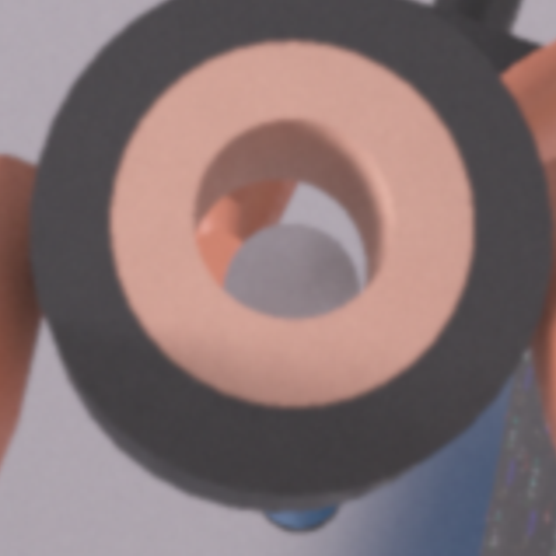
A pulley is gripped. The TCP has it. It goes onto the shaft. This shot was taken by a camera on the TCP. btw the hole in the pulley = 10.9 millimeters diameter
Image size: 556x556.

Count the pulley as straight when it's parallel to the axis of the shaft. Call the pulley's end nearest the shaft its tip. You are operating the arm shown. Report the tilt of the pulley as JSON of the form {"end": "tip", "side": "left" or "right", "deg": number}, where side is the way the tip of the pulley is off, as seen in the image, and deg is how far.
{"end": "tip", "side": "left", "deg": 4}
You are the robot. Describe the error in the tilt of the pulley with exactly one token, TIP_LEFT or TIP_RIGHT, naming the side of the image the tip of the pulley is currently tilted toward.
TIP_LEFT
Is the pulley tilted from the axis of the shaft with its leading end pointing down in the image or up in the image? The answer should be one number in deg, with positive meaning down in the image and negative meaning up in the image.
-1
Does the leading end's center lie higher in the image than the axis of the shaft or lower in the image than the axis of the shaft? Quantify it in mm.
lower, 1.4 mm
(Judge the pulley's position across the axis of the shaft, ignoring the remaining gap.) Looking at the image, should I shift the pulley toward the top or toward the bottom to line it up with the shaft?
Shift it toward the top of the image.
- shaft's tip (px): (291, 292)
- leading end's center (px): (277, 267)
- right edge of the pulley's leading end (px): (506, 270)
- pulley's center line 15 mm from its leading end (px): (293, 217)
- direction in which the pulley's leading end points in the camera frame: [-0.07, 0.41, 0.91]
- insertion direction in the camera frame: [0.00, 0.43, 0.90]
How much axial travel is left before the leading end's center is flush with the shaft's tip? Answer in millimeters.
Can't tell exactly when looking along the axis: about 7 to 21 mm. A side view would help.
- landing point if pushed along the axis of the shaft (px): (281, 312)
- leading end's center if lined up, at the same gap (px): (289, 244)
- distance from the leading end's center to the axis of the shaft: 1.6 mm
